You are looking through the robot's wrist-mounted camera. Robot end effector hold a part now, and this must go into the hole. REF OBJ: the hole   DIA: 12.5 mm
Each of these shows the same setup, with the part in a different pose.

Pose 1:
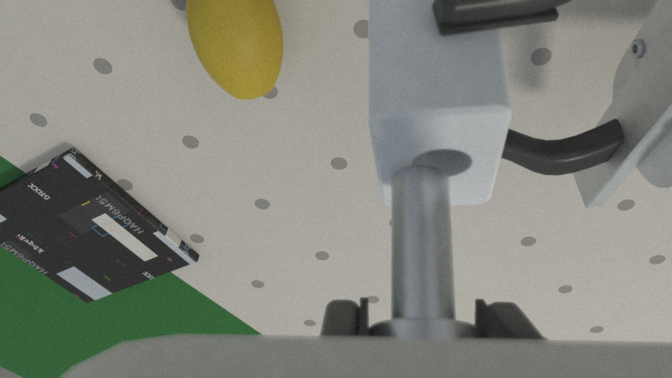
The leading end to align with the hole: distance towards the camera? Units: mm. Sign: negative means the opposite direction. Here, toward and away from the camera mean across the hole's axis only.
5.2

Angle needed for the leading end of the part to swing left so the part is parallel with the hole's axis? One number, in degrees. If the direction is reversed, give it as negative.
1

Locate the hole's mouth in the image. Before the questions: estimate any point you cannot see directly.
(441, 164)

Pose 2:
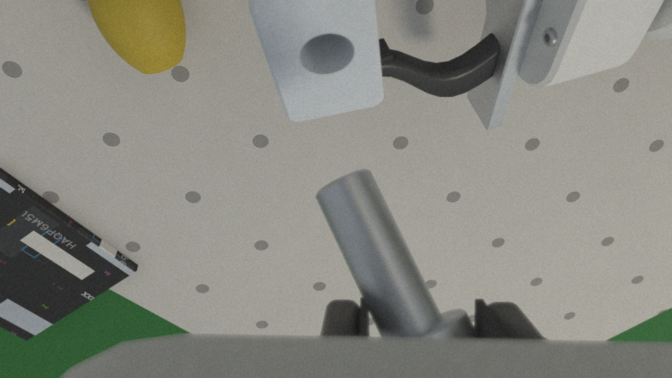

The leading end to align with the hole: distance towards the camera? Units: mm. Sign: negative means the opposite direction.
3.2

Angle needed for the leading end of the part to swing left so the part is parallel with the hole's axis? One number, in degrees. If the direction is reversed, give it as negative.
-15

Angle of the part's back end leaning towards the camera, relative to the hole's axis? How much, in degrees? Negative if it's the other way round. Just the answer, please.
-22

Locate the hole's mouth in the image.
(327, 54)
